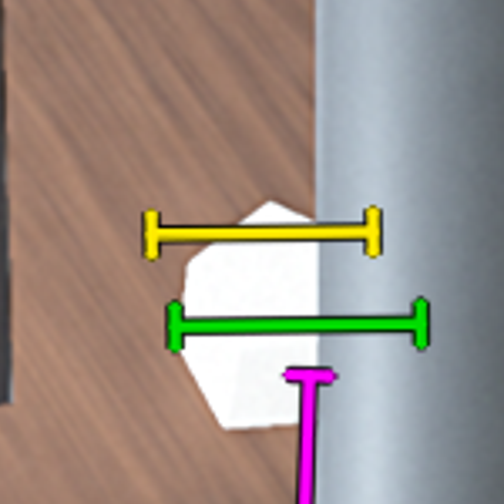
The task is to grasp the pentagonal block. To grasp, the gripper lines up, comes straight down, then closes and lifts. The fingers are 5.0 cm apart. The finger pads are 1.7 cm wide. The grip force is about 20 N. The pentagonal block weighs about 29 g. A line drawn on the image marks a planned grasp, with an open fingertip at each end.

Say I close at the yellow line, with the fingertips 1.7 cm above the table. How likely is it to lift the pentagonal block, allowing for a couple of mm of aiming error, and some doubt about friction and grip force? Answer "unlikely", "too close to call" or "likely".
unlikely
